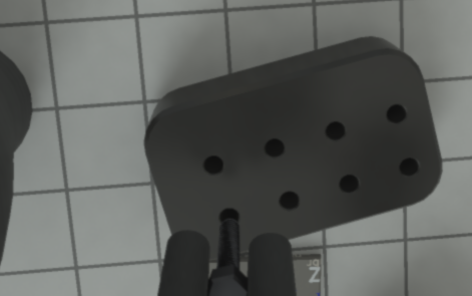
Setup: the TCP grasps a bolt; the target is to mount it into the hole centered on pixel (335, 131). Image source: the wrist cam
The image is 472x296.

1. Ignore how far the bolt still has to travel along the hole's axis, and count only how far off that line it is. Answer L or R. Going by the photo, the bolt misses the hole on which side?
L

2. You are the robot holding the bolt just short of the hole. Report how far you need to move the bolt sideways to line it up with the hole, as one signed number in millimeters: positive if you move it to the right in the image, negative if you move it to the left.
+31.4 mm

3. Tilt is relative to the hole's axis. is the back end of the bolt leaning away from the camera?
no

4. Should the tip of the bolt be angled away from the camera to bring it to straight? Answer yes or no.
no

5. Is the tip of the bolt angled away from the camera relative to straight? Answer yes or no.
yes

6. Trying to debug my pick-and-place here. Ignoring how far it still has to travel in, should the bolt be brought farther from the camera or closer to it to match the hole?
Closer

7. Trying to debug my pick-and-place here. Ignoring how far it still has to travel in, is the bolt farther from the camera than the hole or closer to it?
Farther

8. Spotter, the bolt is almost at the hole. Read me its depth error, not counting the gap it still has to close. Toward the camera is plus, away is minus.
-10.9 mm
